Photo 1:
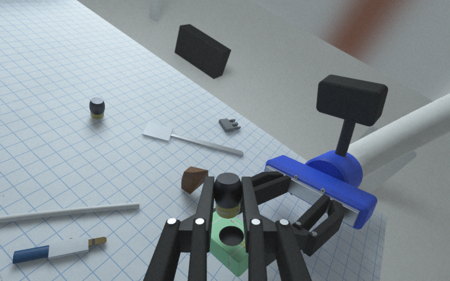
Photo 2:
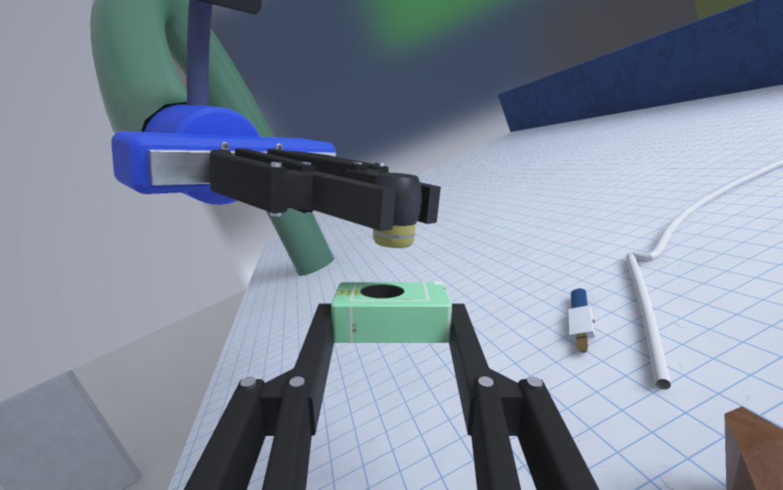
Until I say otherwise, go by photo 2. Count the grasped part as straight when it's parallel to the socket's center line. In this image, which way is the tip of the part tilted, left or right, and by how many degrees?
Left, 5 degrees
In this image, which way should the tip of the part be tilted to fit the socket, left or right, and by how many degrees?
Right, 5 degrees
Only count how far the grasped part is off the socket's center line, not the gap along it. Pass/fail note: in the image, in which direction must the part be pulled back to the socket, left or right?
Left
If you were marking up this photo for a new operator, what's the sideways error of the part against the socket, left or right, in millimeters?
Right, 4.7 mm
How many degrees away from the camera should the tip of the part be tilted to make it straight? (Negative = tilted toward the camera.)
-3°
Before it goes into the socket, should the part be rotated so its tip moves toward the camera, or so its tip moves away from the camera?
It should be rotated so its tip moves toward the camera.
